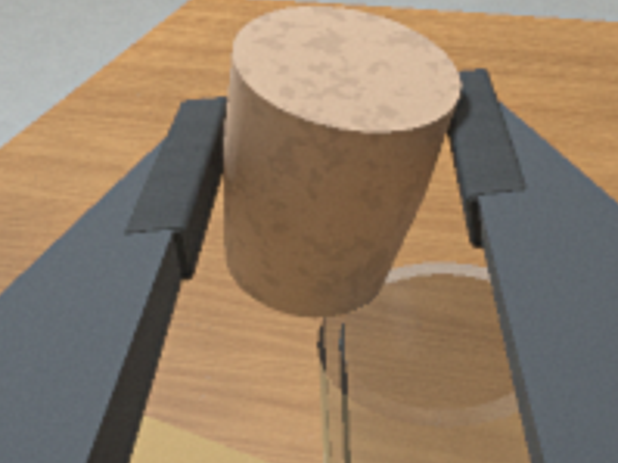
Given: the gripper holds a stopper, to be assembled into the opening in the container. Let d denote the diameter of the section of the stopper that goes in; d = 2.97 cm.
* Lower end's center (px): x=307, y=256
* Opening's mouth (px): x=442, y=335
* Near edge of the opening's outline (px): x=452, y=409
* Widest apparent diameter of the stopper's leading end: 164 px
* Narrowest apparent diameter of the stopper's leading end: 112 px
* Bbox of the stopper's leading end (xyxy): [225, 202, 387, 317]
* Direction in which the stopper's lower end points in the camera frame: [-0.21, 0.87, 0.44]
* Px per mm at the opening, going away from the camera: 4.5
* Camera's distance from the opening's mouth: 15.5 cm
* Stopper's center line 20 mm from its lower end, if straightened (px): x=300, y=137
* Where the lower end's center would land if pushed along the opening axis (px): x=309, y=300
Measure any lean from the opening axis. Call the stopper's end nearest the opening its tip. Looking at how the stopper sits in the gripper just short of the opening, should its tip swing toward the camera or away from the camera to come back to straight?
Its tip should swing 8° toward the camera.
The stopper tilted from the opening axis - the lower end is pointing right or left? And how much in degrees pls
Left, 12°
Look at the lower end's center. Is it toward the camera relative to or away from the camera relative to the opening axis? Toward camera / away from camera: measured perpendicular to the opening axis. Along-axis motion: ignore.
Away
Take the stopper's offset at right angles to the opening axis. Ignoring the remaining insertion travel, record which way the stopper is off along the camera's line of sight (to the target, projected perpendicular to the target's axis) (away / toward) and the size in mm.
Away, 9.6 mm
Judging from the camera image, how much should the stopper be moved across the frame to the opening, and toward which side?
19.8 mm toward the right
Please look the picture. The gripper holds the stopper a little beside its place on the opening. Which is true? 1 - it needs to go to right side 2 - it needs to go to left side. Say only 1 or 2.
1
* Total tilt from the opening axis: 15°
